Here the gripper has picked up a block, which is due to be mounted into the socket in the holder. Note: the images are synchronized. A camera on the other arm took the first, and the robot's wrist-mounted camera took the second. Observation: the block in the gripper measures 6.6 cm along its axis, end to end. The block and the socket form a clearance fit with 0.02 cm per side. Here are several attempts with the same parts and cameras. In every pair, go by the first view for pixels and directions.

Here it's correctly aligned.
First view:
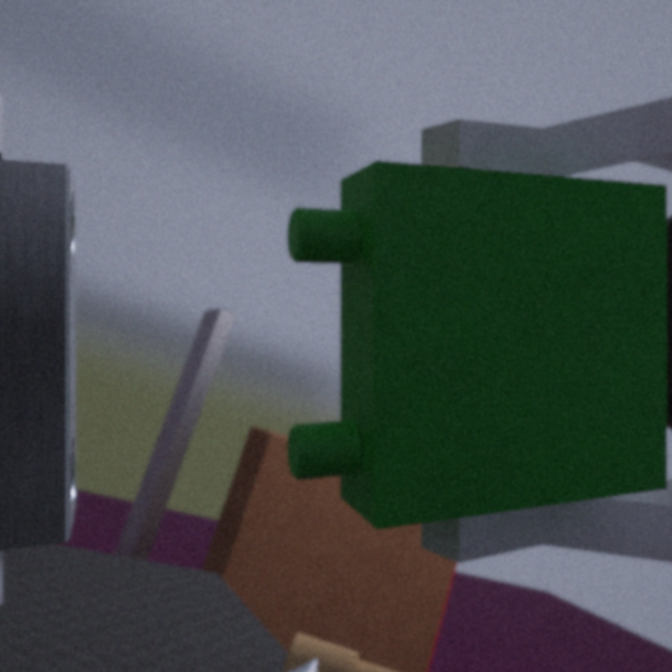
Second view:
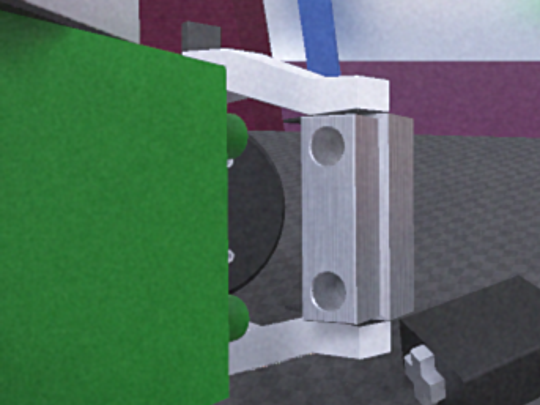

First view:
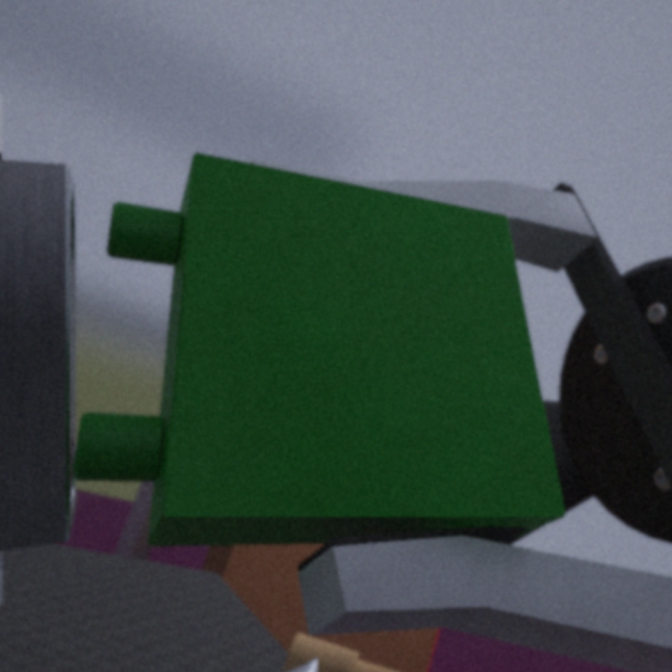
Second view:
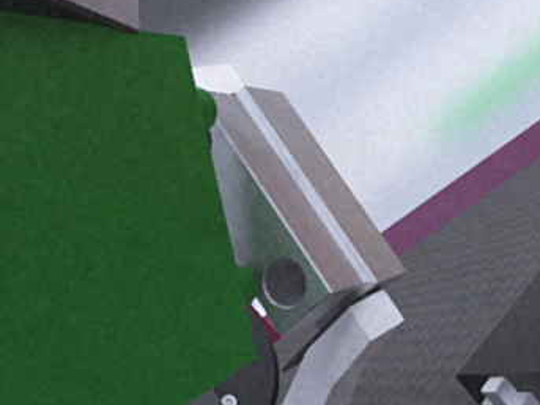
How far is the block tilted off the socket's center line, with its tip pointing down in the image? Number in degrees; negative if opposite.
-7
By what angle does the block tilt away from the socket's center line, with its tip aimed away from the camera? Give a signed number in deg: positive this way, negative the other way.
-1
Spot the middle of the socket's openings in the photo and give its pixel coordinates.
[72, 349]
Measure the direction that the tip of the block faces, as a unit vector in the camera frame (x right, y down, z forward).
[-0.91, -0.13, -0.40]

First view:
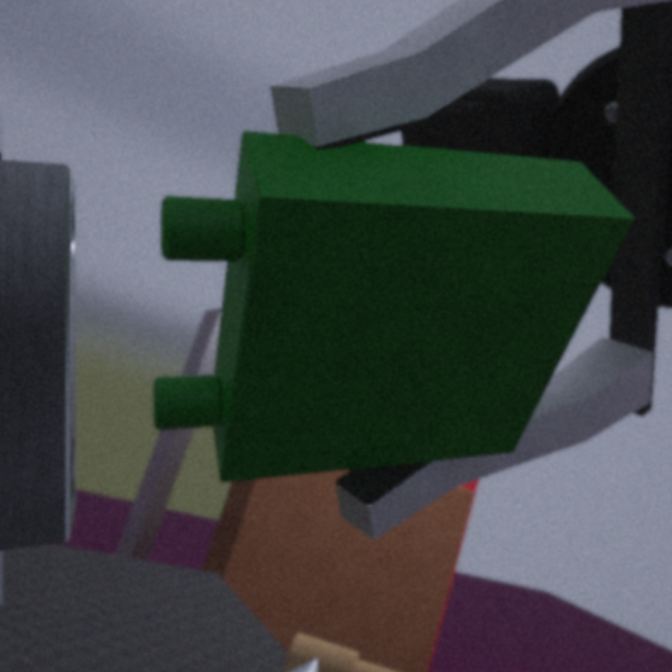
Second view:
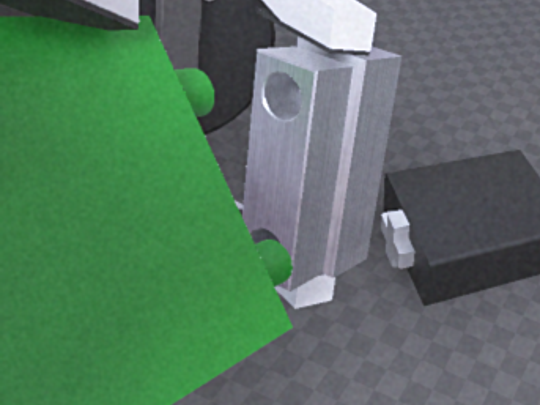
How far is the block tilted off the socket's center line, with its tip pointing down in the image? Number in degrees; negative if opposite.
0
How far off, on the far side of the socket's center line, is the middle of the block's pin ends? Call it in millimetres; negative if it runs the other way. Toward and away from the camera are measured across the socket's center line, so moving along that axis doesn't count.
1.2
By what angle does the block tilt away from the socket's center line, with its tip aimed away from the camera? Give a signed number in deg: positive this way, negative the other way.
0
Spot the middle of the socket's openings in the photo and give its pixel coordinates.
[72, 349]
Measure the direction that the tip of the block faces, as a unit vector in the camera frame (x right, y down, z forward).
[-0.92, 0.00, -0.40]

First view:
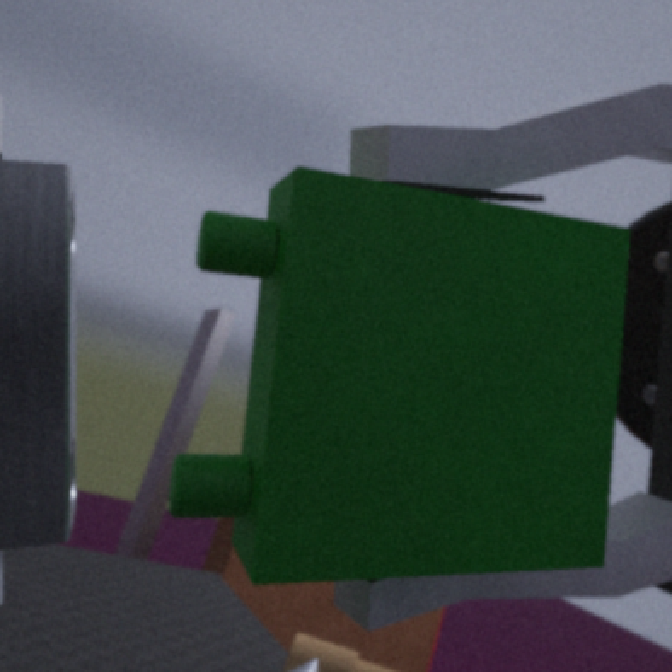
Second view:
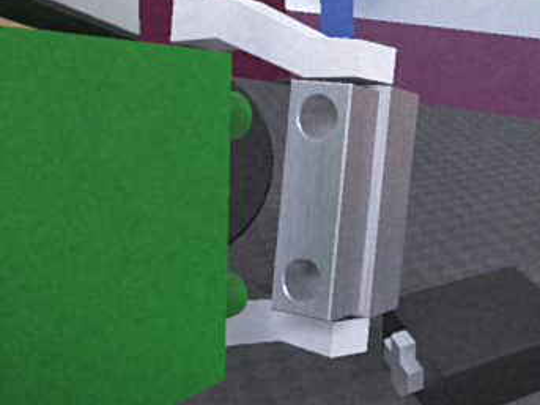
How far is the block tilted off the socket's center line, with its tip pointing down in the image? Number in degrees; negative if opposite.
-6
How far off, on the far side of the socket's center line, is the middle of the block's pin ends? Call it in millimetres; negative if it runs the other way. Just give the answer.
-6.0
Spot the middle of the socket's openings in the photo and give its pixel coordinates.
[72, 349]
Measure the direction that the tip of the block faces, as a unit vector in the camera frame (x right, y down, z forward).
[-0.91, -0.11, -0.39]

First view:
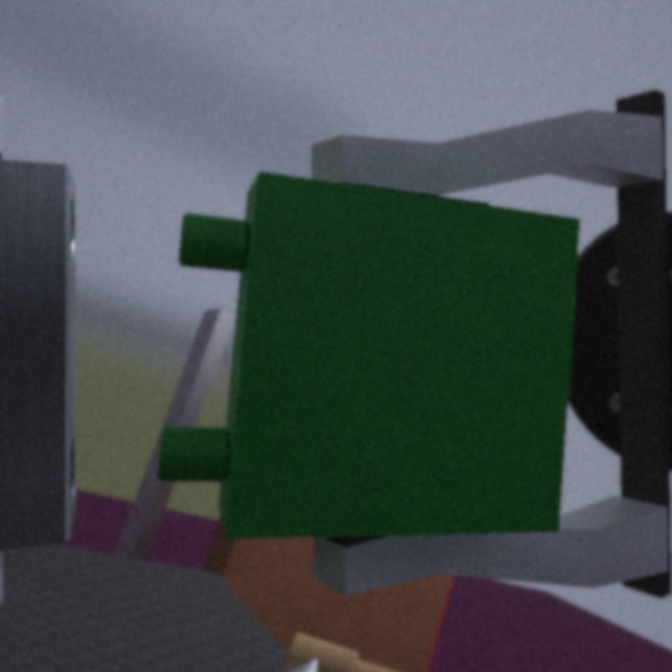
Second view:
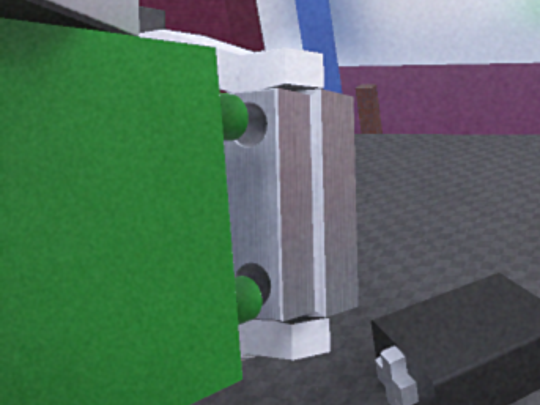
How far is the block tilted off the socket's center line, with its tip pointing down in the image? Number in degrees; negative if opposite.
-5
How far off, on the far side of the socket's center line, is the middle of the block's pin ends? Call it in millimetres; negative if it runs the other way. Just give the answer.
8.8
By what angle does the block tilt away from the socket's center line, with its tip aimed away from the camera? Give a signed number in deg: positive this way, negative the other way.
4
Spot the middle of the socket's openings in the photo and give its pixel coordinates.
[72, 349]
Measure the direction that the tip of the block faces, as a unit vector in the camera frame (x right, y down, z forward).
[-0.94, -0.09, -0.32]
